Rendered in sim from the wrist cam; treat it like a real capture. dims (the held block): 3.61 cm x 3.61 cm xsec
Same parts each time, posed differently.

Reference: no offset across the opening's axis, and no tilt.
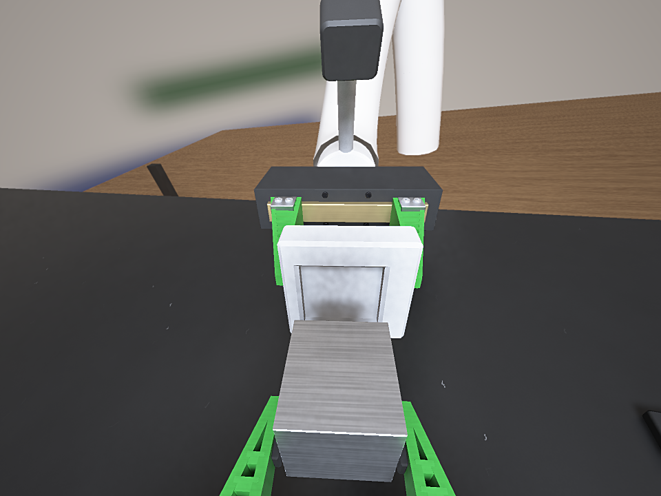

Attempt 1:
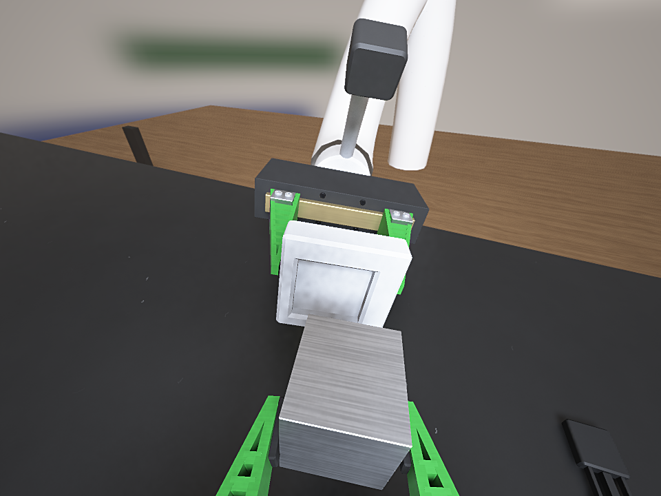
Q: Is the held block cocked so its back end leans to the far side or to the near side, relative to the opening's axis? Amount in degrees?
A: Near side, 1°
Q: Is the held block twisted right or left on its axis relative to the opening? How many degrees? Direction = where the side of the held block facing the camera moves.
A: Left, 4°
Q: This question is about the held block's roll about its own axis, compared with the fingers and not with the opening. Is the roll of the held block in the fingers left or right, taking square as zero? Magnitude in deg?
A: Right, 7°
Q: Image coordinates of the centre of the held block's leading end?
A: (347,350)
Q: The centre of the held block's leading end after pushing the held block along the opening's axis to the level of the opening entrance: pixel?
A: (346,288)

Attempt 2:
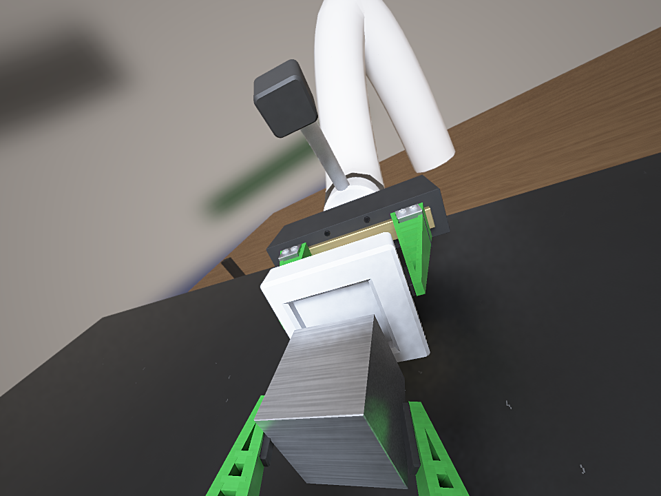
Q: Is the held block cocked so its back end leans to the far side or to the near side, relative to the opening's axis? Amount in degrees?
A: Far side, 3°
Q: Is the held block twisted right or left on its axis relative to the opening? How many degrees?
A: Left, 2°
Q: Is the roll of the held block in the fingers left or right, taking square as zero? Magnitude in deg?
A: Left, 25°
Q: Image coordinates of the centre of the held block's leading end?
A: (349,353)
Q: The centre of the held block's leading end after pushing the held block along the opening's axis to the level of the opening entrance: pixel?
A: (350,326)

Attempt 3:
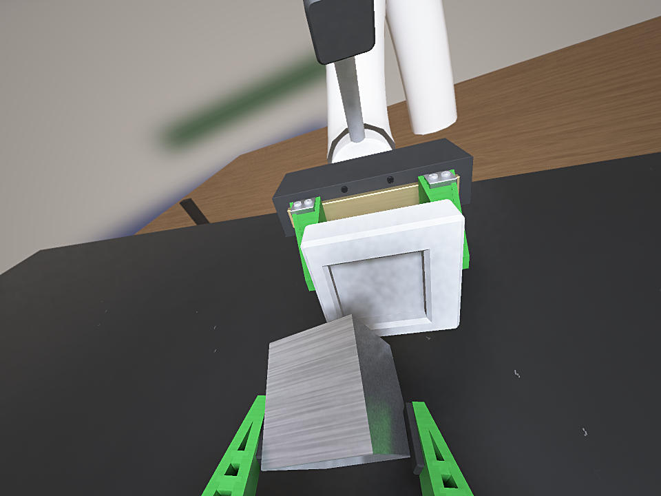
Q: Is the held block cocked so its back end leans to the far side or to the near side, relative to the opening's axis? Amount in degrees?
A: Far side, 15°
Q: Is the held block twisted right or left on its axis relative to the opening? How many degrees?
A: Left, 18°
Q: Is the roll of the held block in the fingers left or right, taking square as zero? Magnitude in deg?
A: Left, 30°
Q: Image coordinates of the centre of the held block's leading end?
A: (332,343)
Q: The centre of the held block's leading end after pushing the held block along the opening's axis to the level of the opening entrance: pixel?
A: (334,304)

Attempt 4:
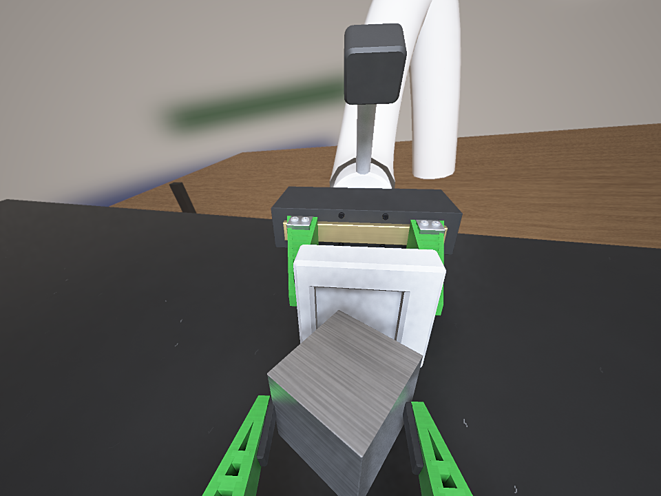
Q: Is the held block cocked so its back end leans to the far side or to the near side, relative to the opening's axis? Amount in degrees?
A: Near side, 3°
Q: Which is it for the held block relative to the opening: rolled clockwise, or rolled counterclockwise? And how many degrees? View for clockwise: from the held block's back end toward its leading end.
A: 0°
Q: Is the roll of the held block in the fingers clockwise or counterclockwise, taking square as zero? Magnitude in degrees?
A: 0°
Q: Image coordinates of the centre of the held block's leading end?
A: (373,361)
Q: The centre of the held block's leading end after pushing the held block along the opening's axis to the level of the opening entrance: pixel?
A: (371,323)

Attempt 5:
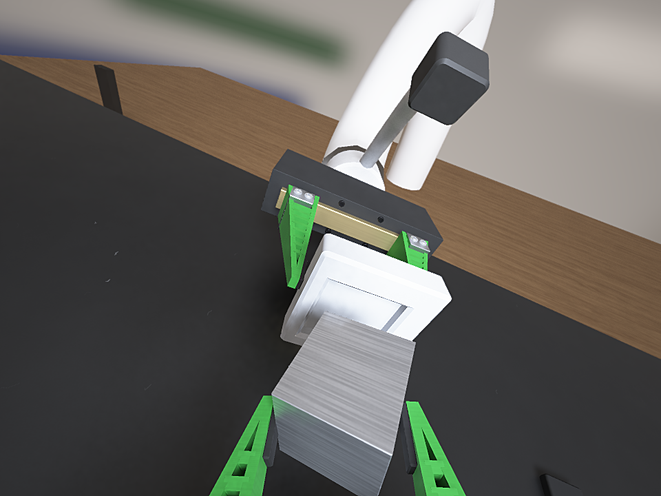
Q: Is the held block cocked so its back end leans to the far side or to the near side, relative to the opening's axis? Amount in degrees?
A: Near side, 5°
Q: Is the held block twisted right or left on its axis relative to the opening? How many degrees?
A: Left, 22°
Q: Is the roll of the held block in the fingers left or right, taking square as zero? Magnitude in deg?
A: Right, 3°
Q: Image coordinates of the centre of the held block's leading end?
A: (363,355)
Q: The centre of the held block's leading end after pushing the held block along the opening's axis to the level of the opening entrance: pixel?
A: (360,314)

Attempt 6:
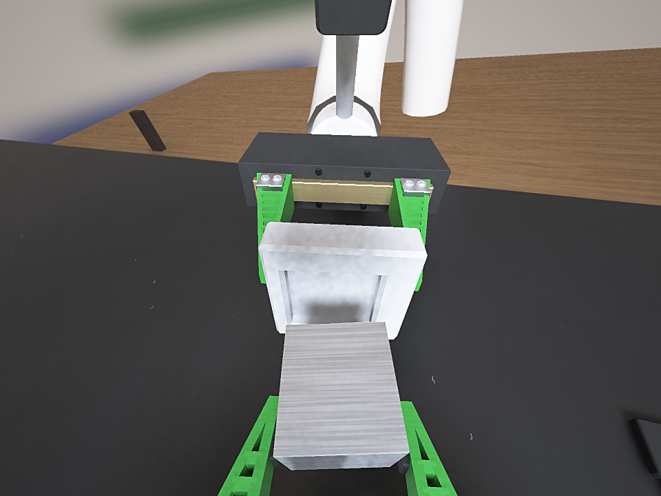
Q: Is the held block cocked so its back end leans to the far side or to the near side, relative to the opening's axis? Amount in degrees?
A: Far side, 3°
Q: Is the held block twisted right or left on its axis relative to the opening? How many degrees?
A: Left, 2°
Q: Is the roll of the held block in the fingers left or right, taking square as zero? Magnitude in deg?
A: 0°
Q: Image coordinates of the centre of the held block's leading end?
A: (335,344)
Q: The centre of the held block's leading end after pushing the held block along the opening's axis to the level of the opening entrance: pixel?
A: (337,305)

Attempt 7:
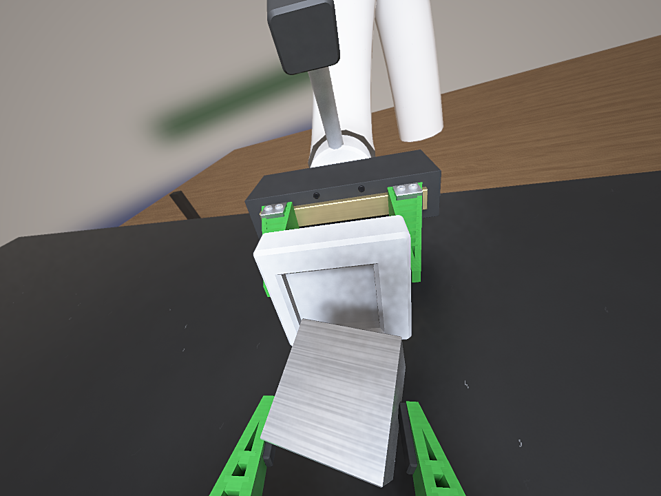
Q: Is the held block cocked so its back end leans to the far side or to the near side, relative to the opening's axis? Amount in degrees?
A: Far side, 21°
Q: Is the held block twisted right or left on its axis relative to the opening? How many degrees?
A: Left, 2°
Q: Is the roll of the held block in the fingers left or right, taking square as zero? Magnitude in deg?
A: Left, 13°
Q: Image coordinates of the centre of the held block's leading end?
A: (357,343)
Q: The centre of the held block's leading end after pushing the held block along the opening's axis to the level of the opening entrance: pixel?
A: (355,303)
